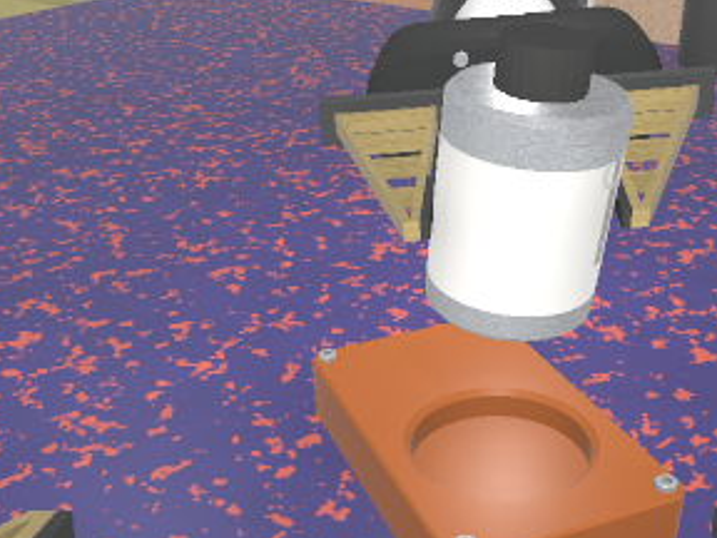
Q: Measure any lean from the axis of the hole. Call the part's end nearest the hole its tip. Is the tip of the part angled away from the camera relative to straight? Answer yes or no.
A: yes
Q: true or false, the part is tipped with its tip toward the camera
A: false
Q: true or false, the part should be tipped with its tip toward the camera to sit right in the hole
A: true
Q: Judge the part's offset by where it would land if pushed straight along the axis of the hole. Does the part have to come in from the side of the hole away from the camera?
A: Yes
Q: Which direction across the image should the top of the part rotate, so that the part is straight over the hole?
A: Left
